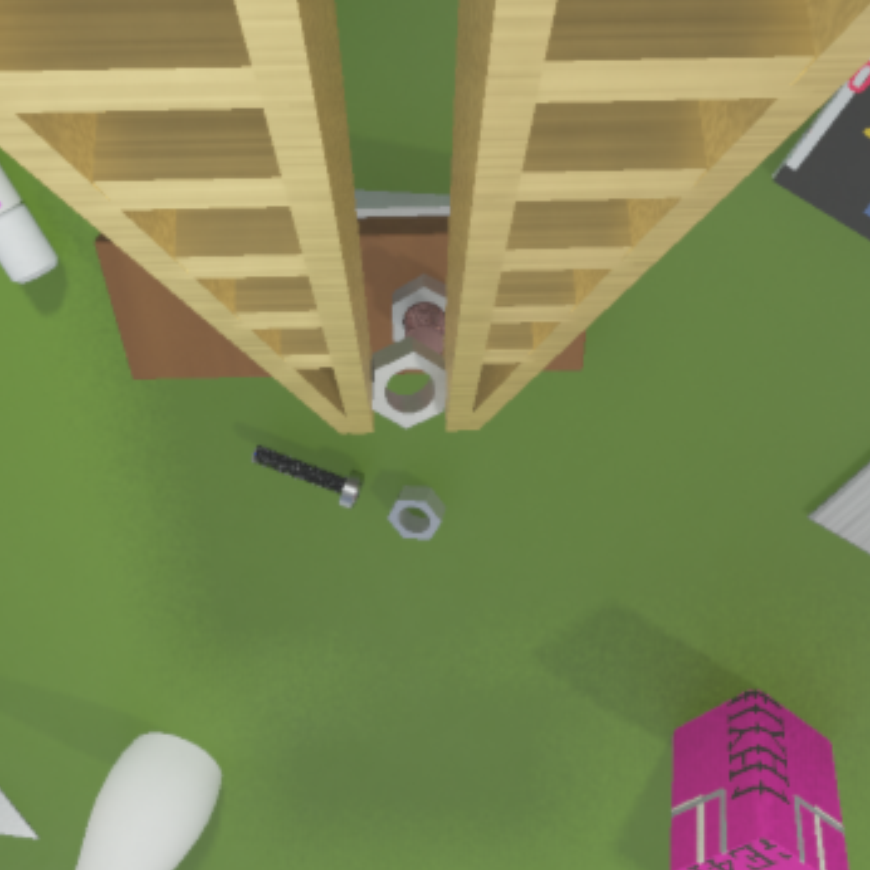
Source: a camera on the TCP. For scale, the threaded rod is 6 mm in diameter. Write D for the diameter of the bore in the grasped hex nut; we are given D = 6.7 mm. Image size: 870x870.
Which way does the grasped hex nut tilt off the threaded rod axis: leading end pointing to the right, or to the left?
Left

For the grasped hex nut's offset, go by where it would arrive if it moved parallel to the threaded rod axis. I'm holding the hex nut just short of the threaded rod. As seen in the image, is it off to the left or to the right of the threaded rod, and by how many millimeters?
To the left, 2.4 mm

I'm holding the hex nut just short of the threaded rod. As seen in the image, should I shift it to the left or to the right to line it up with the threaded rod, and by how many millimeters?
To the right, 2.4 mm

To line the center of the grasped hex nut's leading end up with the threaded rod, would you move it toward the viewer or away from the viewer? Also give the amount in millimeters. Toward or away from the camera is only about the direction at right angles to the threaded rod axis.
0.4 mm away

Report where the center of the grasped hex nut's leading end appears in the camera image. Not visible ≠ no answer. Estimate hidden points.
(405, 373)

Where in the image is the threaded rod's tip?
(424, 344)

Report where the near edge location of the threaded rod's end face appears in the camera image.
(425, 326)

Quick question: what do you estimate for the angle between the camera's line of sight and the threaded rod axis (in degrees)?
27.4

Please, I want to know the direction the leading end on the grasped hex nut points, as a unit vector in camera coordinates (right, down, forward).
[-0.13, -0.63, 0.77]

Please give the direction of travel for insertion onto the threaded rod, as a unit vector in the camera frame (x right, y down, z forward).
[0.01, -0.65, 0.76]

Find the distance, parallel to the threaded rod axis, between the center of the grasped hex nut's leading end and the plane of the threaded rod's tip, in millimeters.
9.0 mm

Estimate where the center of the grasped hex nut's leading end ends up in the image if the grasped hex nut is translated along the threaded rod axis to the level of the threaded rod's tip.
(407, 341)

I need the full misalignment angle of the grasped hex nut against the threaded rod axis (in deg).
8.0
